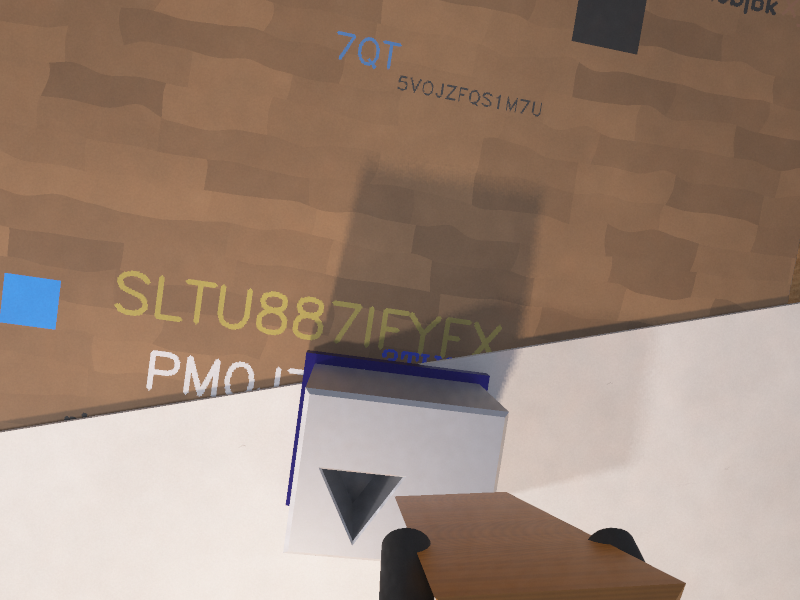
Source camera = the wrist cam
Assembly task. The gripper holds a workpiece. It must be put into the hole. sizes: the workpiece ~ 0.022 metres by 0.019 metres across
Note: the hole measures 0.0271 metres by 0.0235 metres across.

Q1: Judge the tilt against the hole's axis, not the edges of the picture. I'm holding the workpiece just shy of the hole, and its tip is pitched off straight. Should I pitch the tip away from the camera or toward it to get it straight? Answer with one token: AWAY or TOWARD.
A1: TOWARD

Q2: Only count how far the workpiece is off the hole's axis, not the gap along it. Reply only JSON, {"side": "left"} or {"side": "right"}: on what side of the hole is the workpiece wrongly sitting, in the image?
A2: {"side": "right"}

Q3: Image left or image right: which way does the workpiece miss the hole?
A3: Image right

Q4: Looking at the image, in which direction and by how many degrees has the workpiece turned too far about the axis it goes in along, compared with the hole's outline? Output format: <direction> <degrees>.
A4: counterclockwise 8.5

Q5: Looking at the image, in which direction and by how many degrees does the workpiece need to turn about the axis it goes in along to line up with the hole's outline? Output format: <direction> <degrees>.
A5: clockwise 8.5

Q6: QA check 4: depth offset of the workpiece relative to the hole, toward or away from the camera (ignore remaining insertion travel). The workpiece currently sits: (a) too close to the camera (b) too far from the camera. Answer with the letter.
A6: a
